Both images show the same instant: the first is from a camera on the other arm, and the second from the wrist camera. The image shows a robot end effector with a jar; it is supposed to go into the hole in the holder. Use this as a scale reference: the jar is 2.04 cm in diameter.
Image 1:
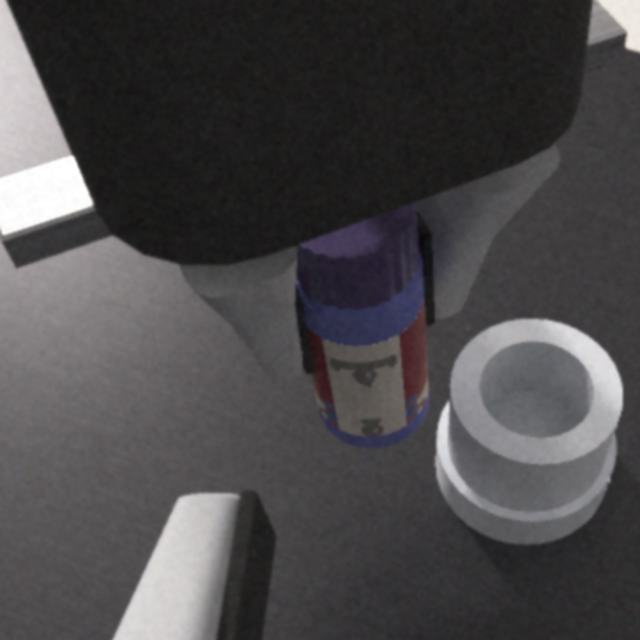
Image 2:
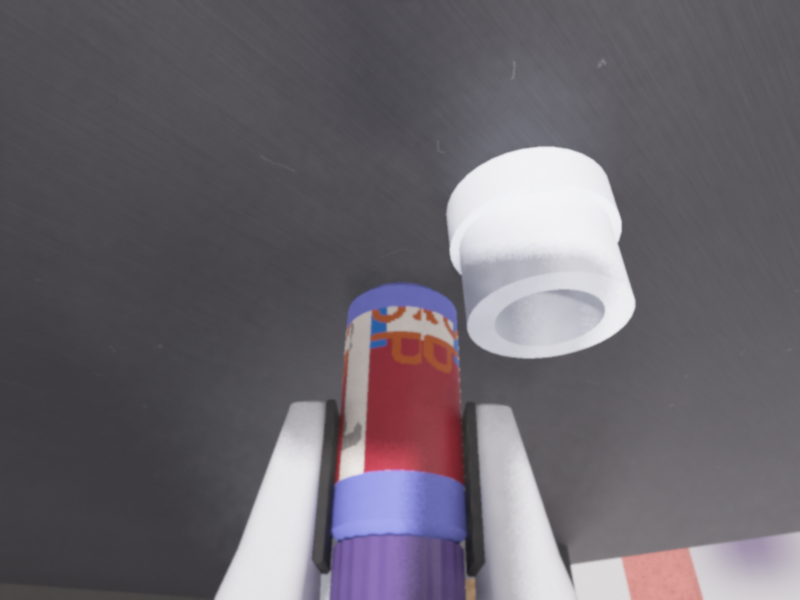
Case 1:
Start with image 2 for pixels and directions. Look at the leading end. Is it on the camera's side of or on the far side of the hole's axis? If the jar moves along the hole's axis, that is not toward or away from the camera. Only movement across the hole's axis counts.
Camera's side

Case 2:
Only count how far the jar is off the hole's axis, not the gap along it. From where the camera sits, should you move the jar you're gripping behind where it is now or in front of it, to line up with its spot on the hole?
Behind

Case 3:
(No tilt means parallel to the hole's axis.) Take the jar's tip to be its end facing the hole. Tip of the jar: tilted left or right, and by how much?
Right by 2°

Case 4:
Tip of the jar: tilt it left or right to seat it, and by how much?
Left by 2°

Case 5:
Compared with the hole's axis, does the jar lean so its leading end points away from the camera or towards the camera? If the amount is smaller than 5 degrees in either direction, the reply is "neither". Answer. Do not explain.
neither

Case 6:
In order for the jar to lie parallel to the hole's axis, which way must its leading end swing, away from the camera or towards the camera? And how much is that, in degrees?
Towards, 1 degree
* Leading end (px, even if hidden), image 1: [374, 405]
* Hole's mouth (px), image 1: [536, 387]
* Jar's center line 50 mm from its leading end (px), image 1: [351, 229]
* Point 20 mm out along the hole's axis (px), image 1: [548, 326]
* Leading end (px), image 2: [402, 307]
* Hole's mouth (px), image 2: [549, 319]
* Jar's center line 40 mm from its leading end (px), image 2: [398, 529]
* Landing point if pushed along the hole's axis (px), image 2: [402, 299]
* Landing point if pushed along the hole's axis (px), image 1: [375, 410]
